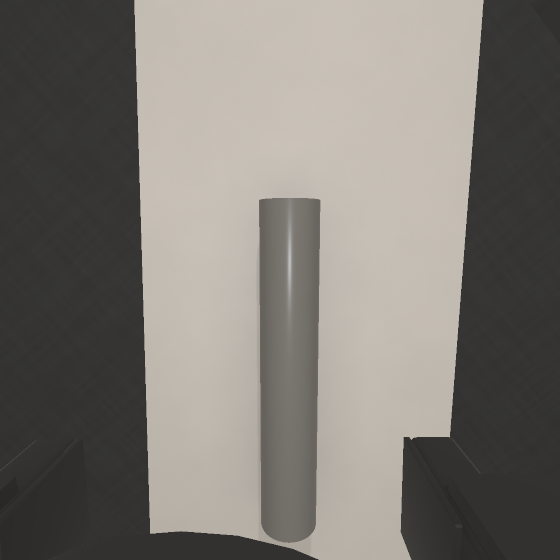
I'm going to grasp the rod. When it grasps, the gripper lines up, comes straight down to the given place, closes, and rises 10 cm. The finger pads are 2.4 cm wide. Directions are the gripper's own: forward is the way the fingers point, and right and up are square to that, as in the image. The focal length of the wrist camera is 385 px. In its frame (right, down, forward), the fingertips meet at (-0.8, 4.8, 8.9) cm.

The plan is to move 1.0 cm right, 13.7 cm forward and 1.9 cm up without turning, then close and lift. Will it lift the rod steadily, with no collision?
No

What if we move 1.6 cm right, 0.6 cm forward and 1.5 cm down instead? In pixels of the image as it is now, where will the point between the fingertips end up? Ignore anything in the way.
(310, 523)

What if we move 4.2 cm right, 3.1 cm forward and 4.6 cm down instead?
(385, 552)
